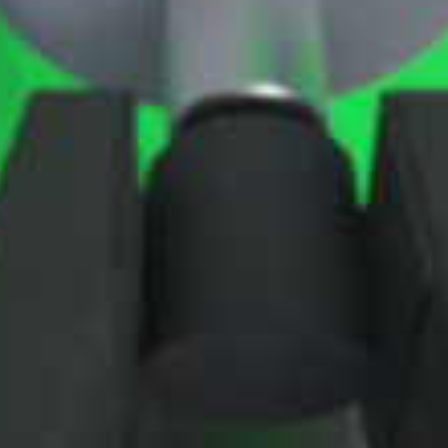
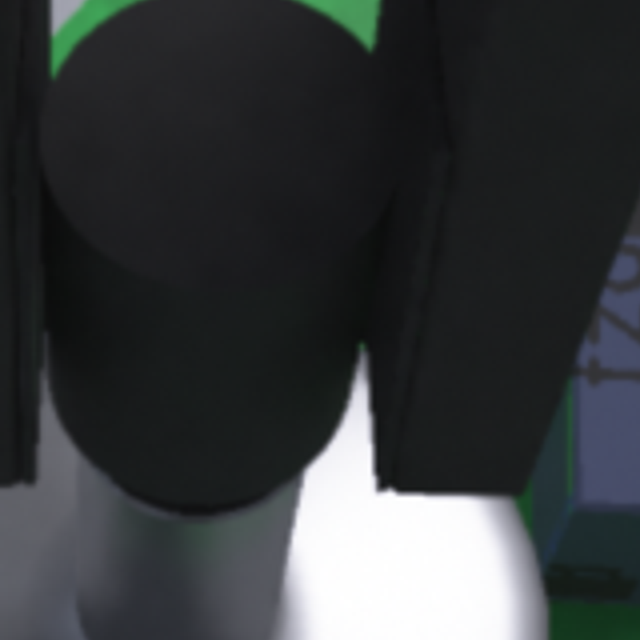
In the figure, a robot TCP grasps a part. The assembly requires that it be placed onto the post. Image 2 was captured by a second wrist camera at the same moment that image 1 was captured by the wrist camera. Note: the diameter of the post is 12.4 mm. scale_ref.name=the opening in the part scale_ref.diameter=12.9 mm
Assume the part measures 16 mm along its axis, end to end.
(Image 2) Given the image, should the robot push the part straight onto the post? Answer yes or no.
Yes. It's lined up and straight, so guide it straight on.
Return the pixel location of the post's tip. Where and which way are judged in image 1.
(248, 143)
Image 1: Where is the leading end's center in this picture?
(250, 180)
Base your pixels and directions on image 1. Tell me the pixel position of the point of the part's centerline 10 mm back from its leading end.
(255, 301)
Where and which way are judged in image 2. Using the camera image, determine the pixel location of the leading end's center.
(200, 371)
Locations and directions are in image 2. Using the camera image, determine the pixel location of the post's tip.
(196, 414)
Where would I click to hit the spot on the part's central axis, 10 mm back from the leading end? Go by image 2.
(212, 231)
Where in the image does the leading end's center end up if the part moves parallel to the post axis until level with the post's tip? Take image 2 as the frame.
(195, 413)
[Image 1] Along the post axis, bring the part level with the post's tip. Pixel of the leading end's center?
(248, 143)
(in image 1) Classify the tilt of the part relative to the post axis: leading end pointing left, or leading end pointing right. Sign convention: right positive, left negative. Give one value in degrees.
+1
